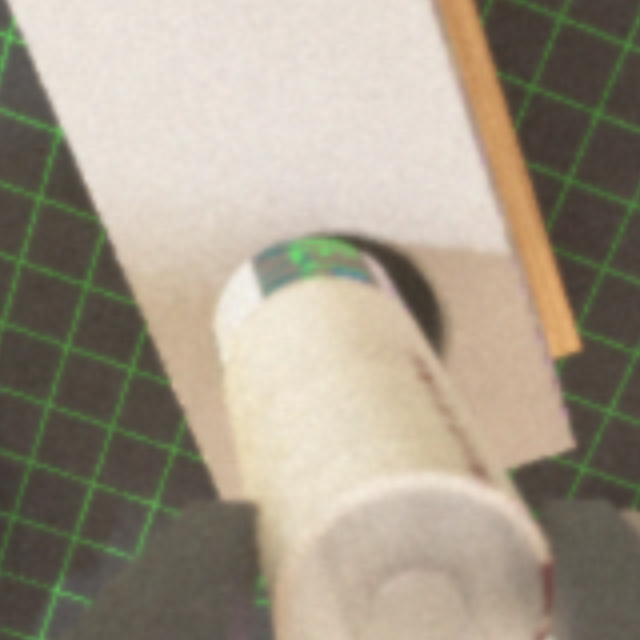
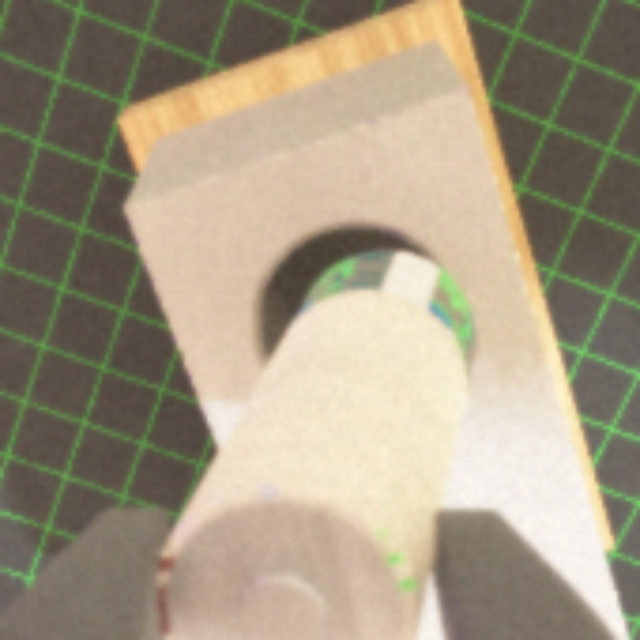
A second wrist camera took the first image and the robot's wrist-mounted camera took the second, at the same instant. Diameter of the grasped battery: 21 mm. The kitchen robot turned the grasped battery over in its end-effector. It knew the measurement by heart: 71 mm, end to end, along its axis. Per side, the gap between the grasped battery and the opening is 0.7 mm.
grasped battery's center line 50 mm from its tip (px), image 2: [322, 509]
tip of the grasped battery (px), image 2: [386, 337]
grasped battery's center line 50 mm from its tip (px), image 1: [376, 503]

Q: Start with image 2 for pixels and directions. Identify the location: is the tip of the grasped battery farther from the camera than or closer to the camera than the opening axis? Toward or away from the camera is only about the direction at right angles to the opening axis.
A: farther

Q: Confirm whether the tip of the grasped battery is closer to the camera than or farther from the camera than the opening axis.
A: farther
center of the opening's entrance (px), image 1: [343, 336]
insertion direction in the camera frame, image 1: [0.00, -0.43, 0.90]

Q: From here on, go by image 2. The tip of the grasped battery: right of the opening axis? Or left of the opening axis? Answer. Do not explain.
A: right

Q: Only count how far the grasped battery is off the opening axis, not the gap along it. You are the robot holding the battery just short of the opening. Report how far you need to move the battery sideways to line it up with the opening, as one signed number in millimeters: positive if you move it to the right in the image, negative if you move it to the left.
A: -4 mm
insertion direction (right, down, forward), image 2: [0.00, -0.43, 0.90]
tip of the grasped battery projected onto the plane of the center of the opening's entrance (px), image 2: [386, 333]
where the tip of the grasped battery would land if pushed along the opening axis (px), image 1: [309, 325]
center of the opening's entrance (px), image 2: [354, 323]
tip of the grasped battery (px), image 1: [309, 330]

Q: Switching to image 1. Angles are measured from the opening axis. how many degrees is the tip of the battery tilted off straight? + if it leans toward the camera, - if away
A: -2°

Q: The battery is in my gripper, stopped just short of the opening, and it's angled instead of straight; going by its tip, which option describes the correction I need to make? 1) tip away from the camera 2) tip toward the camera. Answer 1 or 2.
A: 2
